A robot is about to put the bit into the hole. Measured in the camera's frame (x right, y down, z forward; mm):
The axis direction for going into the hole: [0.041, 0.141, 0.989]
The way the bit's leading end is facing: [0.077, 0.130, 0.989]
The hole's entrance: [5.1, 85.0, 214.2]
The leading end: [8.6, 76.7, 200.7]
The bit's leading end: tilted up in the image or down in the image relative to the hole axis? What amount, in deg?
Up, 1 deg

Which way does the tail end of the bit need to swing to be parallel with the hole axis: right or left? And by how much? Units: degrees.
Right, 2 deg

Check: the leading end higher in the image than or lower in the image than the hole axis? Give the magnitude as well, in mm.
Higher, 6.4 mm

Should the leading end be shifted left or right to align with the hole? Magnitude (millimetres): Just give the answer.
Left, 4.1 mm
